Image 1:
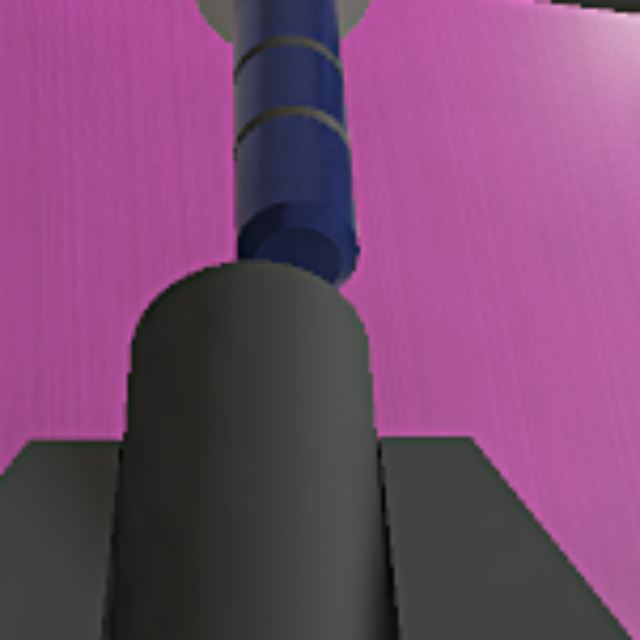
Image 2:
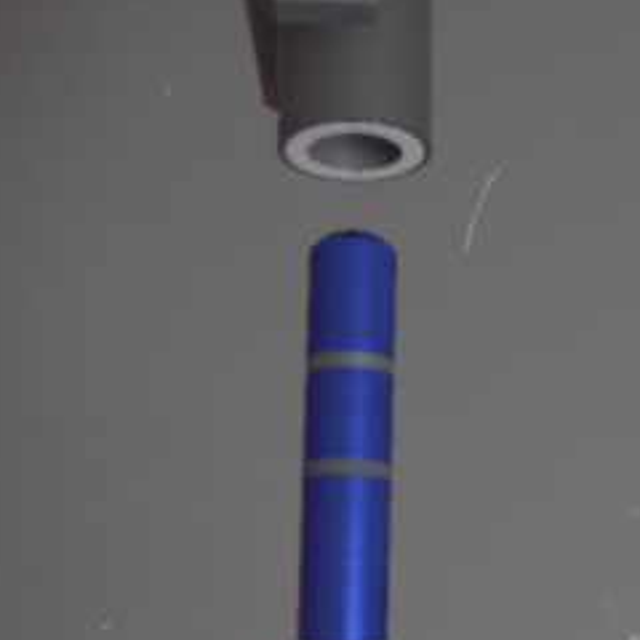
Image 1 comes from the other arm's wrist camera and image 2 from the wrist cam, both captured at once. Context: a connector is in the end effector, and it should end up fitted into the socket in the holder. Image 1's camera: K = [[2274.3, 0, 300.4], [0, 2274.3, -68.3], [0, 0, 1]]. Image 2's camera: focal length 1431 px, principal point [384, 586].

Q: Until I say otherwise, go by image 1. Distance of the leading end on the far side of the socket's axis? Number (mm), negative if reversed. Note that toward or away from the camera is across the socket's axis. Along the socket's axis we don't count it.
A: +0.2

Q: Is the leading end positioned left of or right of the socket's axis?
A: right

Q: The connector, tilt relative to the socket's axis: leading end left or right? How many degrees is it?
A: 1° right

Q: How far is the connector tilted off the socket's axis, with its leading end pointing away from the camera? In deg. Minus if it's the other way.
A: -1

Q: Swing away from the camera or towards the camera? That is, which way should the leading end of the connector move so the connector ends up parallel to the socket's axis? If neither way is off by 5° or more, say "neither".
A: neither

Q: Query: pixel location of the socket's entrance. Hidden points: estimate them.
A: [250, 358]

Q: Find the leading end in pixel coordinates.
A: [297, 263]

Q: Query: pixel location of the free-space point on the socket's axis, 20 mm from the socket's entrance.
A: [249, 126]

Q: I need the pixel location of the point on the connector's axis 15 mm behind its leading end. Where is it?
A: [289, 106]

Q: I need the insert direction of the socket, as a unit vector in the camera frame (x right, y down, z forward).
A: [0.02, 0.47, -0.88]

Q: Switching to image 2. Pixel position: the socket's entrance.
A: [354, 152]

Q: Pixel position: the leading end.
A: [353, 240]

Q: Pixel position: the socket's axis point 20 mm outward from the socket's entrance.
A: [352, 417]

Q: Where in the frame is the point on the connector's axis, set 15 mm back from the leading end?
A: [347, 446]

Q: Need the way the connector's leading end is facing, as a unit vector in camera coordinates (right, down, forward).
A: [0.02, -0.99, 0.10]

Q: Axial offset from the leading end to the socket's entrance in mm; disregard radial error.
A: 7.6 mm

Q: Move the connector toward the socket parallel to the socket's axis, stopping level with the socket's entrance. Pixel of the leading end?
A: [354, 138]

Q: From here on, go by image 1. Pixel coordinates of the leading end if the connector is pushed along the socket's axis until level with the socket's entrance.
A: [300, 360]

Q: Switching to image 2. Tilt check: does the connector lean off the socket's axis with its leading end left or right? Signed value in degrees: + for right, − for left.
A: +1

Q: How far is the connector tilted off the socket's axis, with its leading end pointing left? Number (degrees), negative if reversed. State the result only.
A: -1
